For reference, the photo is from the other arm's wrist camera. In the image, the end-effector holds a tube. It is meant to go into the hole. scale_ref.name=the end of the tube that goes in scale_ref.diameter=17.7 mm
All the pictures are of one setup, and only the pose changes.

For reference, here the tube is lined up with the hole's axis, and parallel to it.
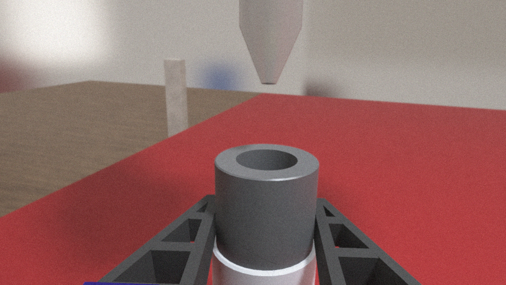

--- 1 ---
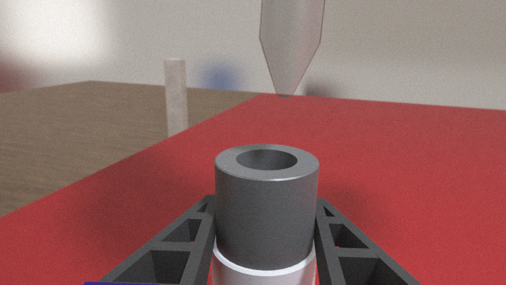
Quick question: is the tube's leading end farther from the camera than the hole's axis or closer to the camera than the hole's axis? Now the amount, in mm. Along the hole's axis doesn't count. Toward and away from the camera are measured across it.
0.3 mm closer
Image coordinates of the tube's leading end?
[284, 96]
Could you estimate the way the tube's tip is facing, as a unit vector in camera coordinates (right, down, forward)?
[-0.08, 0.97, 0.25]

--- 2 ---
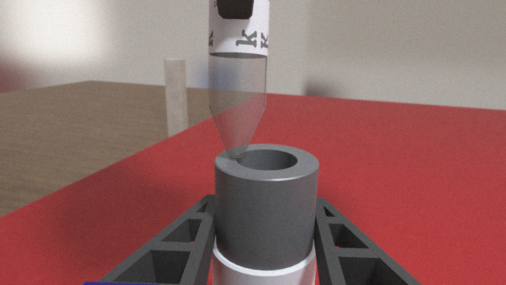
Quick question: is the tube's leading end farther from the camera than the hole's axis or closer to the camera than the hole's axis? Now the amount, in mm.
0.5 mm farther
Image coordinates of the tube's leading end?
[235, 156]
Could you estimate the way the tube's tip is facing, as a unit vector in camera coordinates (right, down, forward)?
[-0.03, 0.99, 0.15]

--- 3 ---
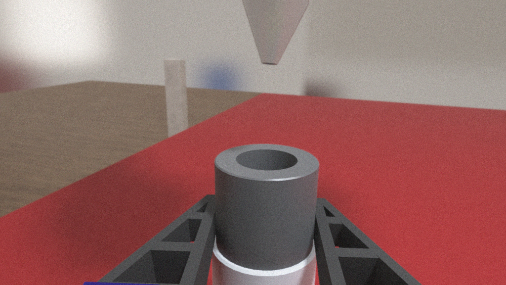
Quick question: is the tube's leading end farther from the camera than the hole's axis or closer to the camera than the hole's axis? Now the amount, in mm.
4.5 mm closer
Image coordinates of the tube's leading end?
[269, 63]
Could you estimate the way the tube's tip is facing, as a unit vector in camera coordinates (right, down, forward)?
[-0.08, 0.94, 0.34]

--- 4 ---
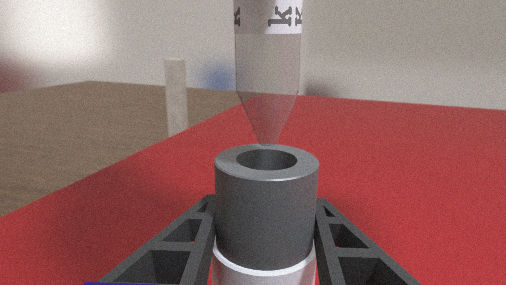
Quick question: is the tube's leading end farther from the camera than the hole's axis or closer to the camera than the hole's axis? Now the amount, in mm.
5.5 mm closer
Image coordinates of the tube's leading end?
[267, 144]
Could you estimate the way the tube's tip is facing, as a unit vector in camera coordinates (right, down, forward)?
[0.00, 0.95, 0.32]

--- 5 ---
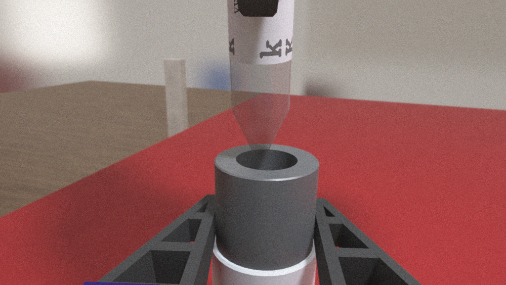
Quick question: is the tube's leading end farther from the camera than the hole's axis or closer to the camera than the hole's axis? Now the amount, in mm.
4.0 mm farther
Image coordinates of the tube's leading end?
[260, 153]
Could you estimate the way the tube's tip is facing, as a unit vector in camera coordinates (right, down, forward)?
[0.00, 0.90, 0.44]

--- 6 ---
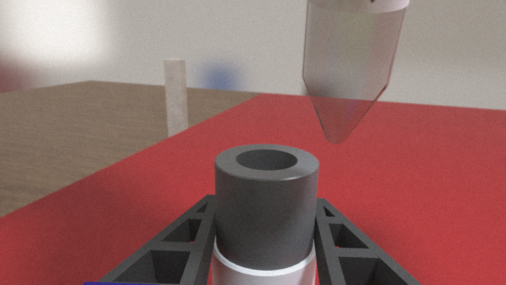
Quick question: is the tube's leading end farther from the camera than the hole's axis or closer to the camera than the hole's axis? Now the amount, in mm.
22.1 mm closer
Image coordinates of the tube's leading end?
[335, 138]
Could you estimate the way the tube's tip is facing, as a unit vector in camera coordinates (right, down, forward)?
[0.01, 0.80, 0.60]

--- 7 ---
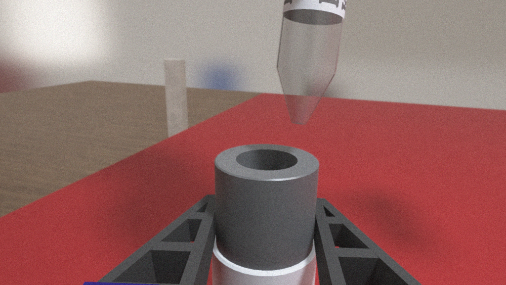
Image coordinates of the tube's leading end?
[298, 123]
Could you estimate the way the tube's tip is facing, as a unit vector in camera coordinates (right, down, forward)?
[-0.12, 0.98, 0.13]
